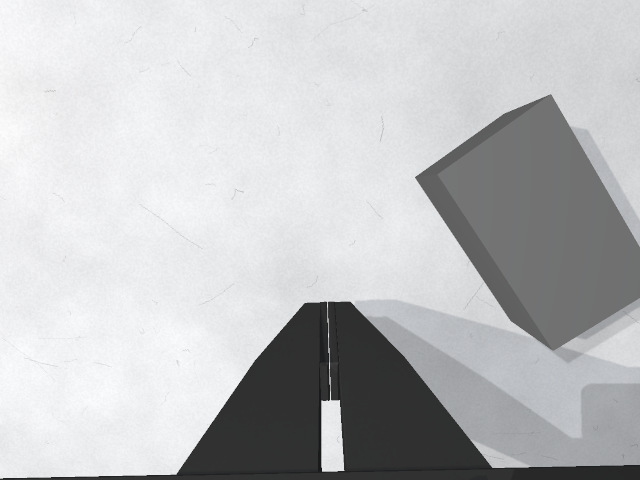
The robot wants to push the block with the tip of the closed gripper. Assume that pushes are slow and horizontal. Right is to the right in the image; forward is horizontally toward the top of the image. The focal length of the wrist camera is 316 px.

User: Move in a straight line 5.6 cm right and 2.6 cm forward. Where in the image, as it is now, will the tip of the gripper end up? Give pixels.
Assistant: [511, 237]

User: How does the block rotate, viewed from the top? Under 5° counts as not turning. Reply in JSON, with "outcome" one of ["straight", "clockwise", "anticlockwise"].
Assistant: {"outcome": "straight"}

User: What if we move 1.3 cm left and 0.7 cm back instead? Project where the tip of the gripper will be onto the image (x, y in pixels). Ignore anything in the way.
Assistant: [289, 336]
